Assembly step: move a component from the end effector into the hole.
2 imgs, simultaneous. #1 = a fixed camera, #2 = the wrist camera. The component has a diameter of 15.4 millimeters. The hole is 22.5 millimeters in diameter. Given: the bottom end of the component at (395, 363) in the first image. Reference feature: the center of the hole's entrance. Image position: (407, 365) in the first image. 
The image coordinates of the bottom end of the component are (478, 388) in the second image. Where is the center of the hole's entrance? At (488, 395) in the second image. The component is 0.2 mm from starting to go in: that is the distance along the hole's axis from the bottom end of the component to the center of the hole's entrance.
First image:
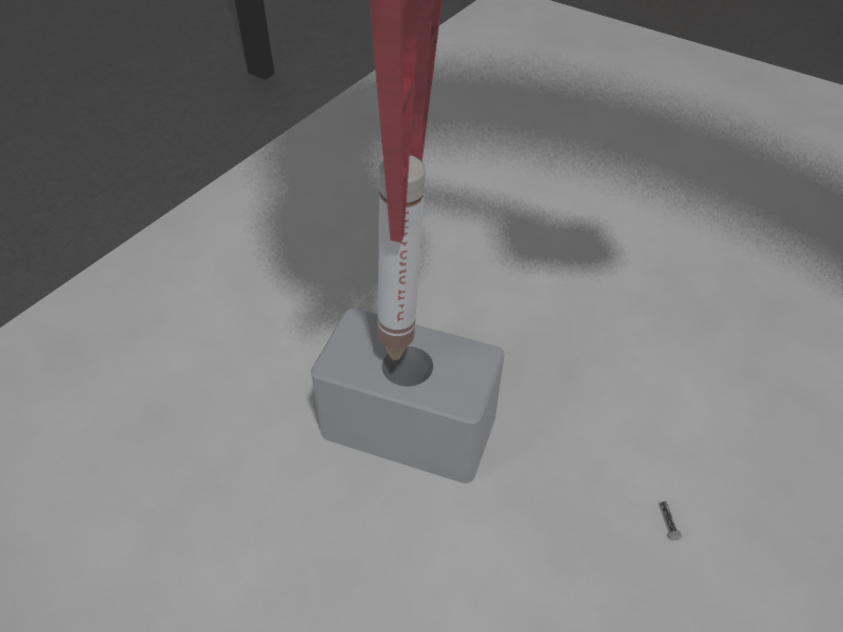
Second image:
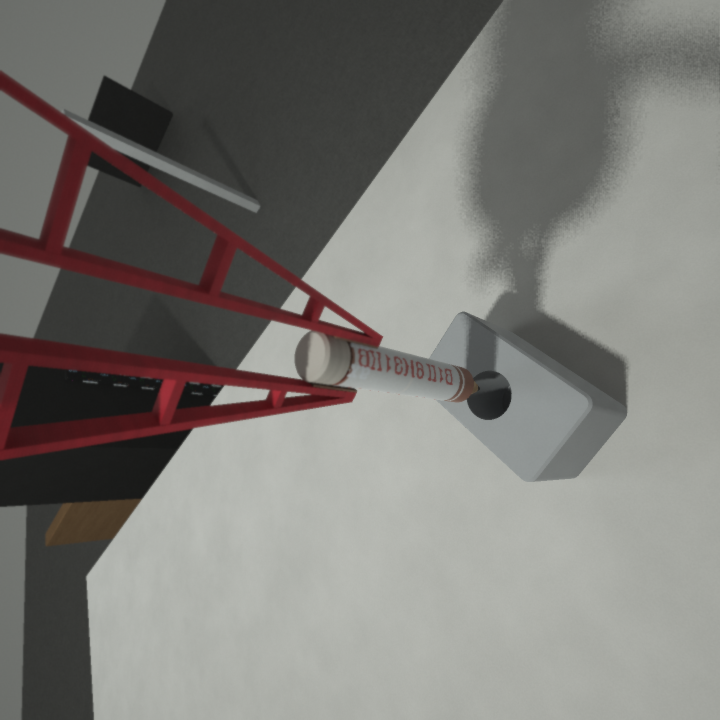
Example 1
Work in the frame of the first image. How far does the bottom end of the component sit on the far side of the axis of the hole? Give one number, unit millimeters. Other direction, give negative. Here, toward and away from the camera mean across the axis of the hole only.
+1.6
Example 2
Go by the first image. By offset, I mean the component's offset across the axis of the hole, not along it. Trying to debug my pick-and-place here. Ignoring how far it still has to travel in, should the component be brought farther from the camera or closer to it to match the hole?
Closer
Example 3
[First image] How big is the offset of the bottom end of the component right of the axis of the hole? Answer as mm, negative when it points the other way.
-5.5
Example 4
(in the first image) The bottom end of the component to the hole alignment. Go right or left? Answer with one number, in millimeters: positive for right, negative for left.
+5.5
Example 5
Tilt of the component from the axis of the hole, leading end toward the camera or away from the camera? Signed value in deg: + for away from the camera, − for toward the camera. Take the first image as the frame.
0
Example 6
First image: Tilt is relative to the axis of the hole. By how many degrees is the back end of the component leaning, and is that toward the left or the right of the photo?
3°, toward the right.
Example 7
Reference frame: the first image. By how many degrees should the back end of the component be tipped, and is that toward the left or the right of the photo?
3°, toward the left.
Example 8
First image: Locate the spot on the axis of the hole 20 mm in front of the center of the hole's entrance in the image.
(407, 335)
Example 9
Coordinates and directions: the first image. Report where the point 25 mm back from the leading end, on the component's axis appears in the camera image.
(396, 325)
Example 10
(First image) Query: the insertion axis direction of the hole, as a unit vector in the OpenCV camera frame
[-0.01, 0.67, 0.74]
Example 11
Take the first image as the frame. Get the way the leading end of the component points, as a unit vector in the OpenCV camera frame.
[-0.05, 0.67, 0.74]
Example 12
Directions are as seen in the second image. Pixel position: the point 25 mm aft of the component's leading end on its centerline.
(450, 383)
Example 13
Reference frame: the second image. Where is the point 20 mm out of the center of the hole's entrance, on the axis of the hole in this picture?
(464, 390)
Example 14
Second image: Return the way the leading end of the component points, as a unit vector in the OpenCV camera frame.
[0.67, 0.14, 0.73]
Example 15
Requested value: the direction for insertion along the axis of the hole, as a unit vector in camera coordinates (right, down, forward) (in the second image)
[0.70, 0.16, 0.70]
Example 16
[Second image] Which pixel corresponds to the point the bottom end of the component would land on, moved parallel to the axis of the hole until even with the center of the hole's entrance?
(478, 388)
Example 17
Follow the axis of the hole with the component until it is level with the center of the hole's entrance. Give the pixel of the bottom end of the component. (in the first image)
(395, 363)
